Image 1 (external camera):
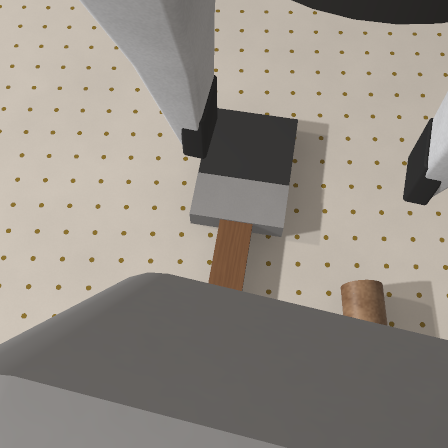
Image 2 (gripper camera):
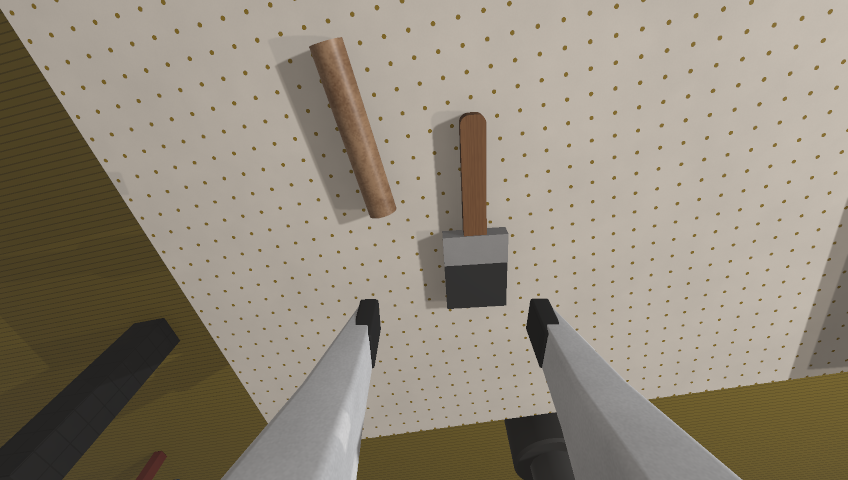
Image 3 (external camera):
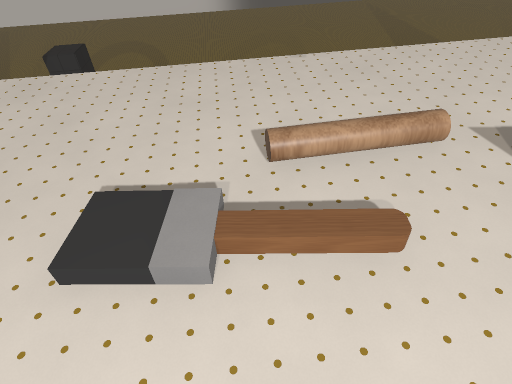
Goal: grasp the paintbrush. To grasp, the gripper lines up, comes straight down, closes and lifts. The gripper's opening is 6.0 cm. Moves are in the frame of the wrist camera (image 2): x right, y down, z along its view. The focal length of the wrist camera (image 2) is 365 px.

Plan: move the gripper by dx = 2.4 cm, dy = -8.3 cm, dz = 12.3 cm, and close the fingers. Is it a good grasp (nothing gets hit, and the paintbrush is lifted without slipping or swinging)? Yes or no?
Yes

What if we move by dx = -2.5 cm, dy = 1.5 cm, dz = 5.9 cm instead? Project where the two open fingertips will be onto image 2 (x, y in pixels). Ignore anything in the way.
(347, 319) and (453, 319)

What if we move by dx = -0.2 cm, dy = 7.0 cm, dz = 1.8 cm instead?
(379, 459) and (511, 459)

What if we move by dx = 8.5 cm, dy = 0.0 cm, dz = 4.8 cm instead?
(547, 296) and (660, 296)

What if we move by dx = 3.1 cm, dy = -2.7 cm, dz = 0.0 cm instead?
(455, 248) and (603, 247)

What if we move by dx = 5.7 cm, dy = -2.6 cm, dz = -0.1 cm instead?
(521, 250) and (671, 249)

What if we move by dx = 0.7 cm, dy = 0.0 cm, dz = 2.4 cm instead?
(400, 304) and (527, 303)

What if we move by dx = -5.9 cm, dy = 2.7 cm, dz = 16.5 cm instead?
(334, 306) and (404, 306)

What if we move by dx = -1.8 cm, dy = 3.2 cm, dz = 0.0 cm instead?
(334, 393) and (482, 393)
